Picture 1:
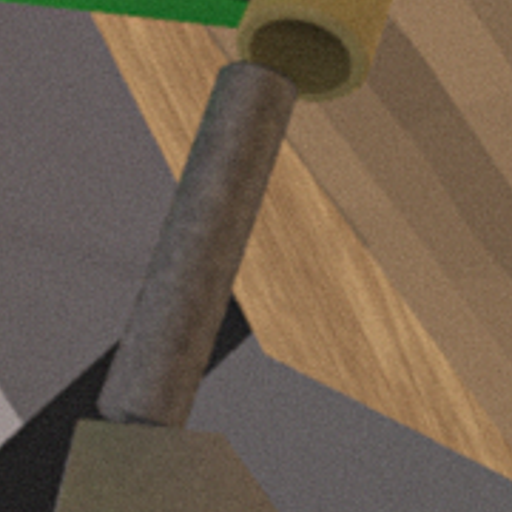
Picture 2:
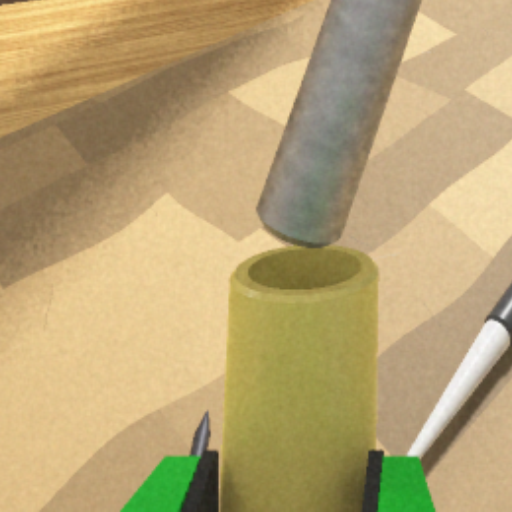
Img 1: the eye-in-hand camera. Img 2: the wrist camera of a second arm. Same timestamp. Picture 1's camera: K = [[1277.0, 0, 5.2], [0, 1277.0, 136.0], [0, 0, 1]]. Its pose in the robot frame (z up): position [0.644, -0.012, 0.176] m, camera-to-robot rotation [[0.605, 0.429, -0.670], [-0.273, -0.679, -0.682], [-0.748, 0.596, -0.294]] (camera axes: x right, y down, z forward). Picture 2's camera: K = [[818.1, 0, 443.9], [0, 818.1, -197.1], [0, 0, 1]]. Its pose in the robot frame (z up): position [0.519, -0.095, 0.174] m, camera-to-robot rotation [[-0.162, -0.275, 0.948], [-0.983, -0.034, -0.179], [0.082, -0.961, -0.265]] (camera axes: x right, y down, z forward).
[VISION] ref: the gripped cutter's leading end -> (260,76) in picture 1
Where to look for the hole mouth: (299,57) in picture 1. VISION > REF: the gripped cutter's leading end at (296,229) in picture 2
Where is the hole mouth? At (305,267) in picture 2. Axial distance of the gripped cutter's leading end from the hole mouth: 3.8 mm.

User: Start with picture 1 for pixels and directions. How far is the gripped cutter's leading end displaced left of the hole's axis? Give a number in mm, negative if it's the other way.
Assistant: +2.7
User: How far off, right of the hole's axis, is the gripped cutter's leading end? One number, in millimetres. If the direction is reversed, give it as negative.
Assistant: -2.7
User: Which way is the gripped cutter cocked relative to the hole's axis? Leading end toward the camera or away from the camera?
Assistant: Toward
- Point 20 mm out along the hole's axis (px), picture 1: (237,219)
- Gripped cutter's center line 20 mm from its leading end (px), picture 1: (190,274)
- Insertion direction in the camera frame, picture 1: [0.40, -0.72, 0.56]
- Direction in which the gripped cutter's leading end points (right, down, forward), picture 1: [0.36, -0.89, 0.28]
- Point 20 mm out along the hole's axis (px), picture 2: (312,29)
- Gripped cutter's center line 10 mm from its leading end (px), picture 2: (337,112)
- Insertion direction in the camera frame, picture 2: [0.00, 0.98, -0.19]
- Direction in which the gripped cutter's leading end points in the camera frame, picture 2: [-0.33, 0.93, -0.15]
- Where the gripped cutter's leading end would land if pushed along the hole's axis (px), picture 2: (294,279)
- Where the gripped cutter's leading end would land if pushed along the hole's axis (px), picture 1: (272,48)
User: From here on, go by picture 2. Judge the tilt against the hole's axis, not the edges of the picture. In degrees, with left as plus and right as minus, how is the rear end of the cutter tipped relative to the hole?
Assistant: -19°
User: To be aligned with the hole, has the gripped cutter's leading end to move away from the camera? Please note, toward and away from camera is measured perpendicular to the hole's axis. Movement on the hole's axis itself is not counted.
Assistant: Yes
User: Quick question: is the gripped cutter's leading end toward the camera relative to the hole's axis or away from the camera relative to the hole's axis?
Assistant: Toward
